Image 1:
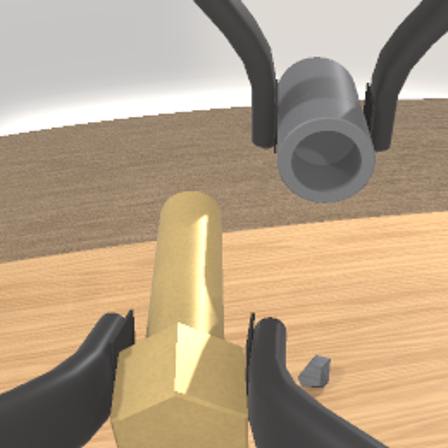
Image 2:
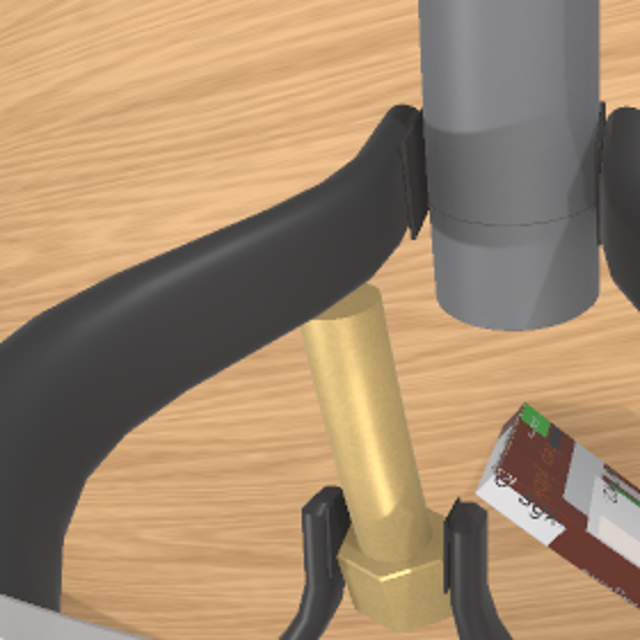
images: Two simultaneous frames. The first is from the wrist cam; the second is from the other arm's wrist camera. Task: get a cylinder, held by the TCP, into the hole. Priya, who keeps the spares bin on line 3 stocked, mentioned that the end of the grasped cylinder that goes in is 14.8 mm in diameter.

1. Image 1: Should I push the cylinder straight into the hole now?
Not yet. Tilt the cylinder's tail end 4.3° left, pivoting on its leading end. Shift the cylinder 32.1 mm right and 11.9 mm toward the camera. Then guide it straight in.
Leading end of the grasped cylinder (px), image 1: (190, 217)
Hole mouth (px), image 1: (326, 162)
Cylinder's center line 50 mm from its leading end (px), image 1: (184, 363)
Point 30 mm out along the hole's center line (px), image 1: (336, 231)
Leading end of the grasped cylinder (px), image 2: (338, 300)
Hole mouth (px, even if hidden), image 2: (517, 292)
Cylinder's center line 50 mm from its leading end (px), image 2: (393, 528)
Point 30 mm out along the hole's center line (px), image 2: (526, 454)
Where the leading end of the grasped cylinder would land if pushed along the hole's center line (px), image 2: (331, 253)
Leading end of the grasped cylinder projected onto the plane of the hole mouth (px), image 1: (194, 198)
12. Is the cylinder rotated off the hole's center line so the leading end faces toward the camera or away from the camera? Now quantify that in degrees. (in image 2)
Away, 2.4°
